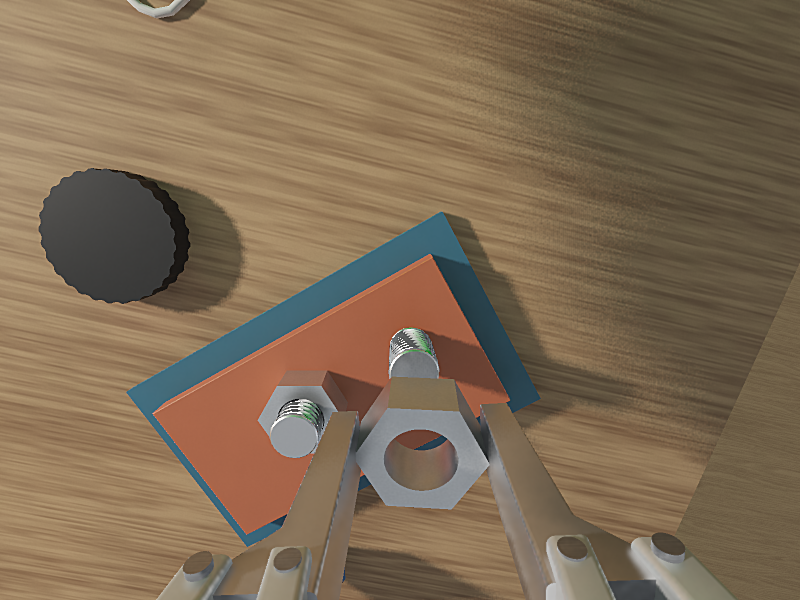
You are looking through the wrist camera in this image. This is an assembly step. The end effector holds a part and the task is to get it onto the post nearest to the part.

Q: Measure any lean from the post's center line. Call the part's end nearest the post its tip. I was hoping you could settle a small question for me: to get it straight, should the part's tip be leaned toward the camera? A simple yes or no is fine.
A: No
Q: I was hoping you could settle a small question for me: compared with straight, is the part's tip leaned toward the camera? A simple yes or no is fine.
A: Yes
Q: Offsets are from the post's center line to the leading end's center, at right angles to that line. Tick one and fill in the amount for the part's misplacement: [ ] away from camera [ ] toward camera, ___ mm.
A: Away from camera, 2.8 mm
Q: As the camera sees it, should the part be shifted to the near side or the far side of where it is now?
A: the near side
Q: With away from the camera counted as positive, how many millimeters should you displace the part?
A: -2.8 mm
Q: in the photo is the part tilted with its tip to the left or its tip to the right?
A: right
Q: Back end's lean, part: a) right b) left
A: b
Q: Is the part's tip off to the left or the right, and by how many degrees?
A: The right, 5°
